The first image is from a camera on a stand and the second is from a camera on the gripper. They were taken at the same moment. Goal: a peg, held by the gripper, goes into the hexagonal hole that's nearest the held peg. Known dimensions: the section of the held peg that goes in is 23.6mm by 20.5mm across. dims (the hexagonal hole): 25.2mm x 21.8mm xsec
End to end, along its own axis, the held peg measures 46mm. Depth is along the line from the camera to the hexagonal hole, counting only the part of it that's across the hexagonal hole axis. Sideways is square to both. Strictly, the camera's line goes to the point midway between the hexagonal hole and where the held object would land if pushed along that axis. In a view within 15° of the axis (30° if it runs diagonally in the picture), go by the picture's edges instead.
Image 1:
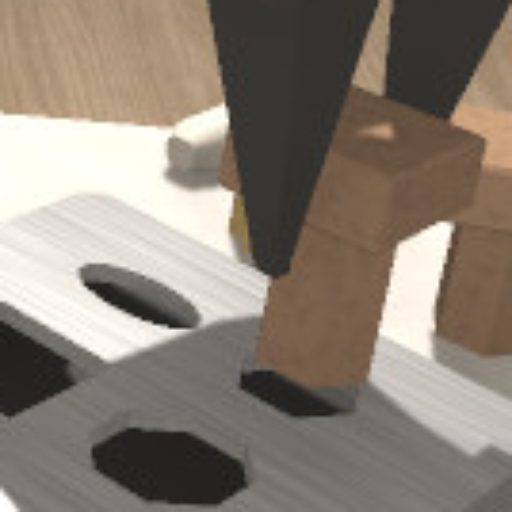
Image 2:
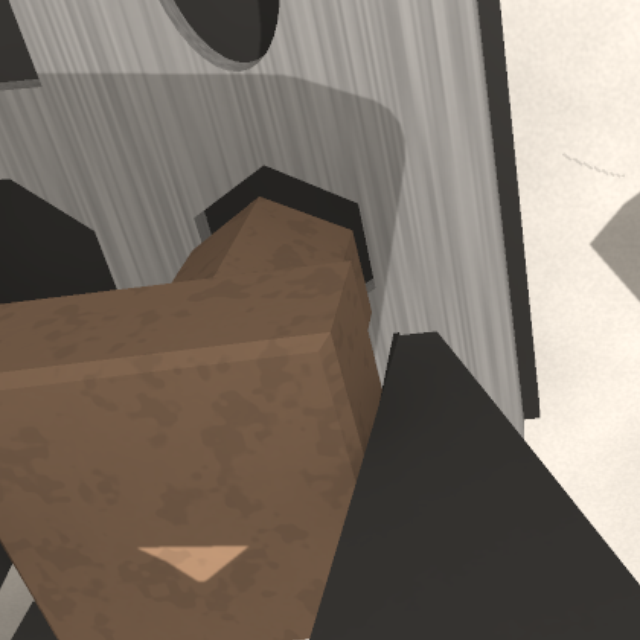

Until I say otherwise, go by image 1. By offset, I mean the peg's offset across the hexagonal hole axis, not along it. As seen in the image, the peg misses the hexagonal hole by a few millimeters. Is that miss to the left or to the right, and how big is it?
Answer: To the right, 1 mm
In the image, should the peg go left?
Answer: Yes
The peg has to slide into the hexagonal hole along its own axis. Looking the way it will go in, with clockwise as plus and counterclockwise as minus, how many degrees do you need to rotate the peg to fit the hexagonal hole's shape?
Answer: +2°
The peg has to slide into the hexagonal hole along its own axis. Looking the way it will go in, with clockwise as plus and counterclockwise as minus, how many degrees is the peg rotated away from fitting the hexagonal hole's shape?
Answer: -2°
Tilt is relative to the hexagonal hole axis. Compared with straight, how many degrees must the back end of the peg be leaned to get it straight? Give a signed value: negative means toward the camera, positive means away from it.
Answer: -2°
